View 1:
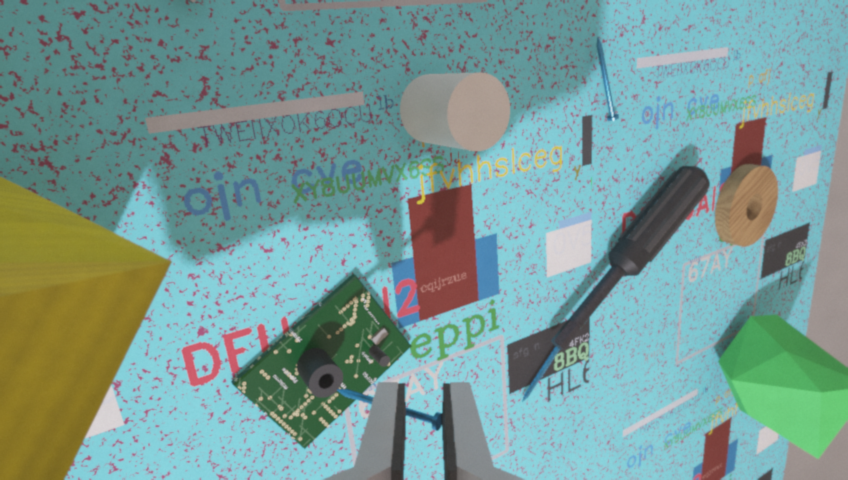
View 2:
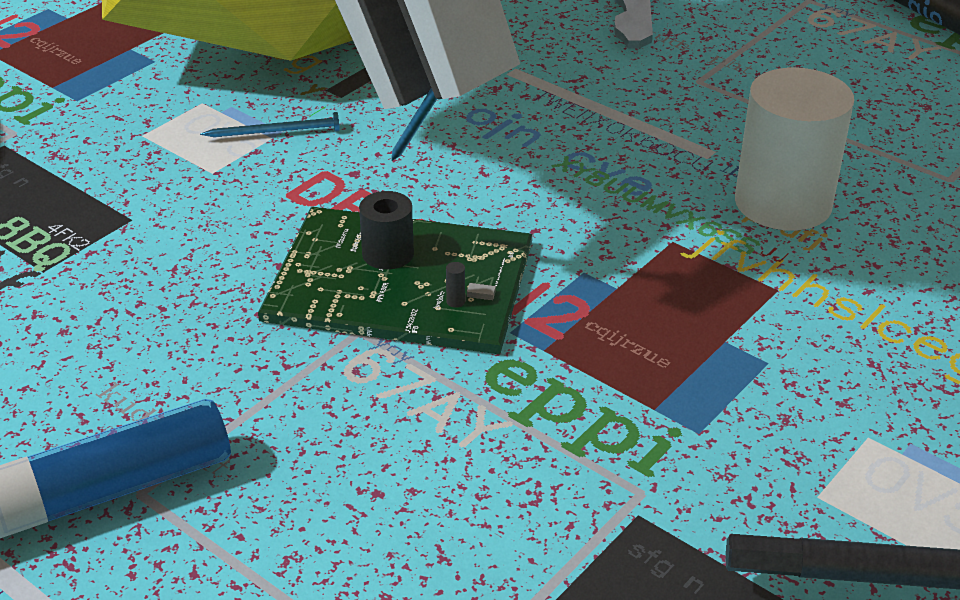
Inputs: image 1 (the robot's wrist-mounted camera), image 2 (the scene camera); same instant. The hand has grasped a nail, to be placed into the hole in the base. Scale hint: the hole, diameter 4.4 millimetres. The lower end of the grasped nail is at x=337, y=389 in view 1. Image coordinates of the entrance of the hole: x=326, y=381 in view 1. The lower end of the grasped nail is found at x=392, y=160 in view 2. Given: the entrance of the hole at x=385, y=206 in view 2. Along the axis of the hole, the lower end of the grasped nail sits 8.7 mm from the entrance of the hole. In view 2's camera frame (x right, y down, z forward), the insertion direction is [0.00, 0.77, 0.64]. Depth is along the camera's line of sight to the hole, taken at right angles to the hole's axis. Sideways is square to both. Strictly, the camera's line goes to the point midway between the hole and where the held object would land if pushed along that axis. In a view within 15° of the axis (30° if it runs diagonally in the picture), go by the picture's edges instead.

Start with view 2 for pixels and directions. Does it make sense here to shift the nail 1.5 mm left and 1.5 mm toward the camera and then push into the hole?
Not yet. Swing the nail's rear end 20° left and 24° away from the camera, pivoting on its leading end. Then make that move, and push it straight in.
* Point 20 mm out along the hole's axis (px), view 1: x=356, y=420
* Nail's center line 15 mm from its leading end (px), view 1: x=388, y=405
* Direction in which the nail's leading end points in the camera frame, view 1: [-0.88, -0.12, 0.47]
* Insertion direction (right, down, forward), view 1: [-0.50, -0.24, 0.83]
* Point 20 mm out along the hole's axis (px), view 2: x=380, y=109
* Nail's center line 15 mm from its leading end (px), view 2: x=421, y=114
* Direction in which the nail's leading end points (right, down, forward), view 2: [-0.37, 0.43, 0.82]
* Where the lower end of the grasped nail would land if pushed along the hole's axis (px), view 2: x=393, y=200
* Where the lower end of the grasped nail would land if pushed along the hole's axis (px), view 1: x=325, y=374
